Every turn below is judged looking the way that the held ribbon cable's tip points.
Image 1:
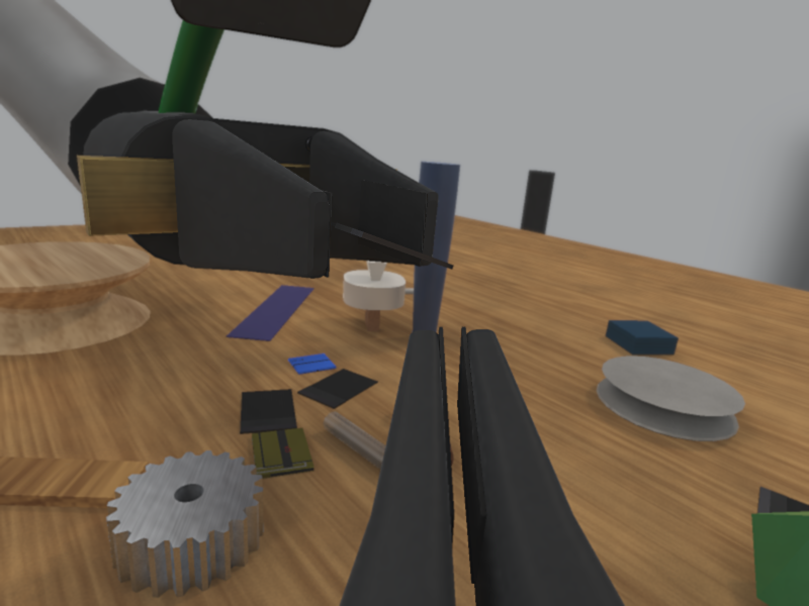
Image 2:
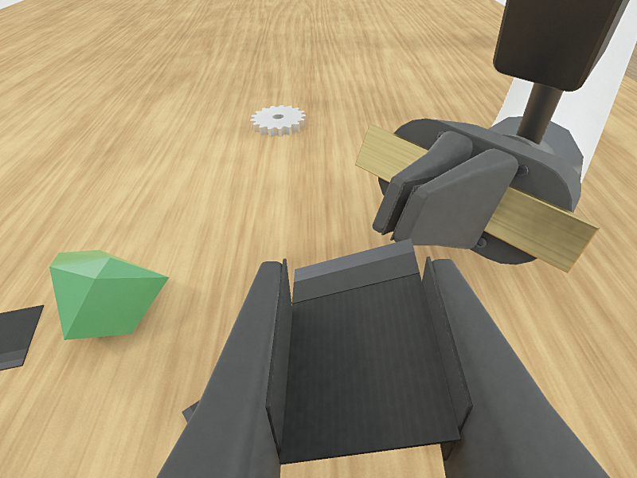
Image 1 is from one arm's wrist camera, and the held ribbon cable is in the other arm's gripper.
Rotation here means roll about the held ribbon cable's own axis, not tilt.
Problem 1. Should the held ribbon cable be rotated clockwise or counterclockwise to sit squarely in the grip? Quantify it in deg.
19° clockwise
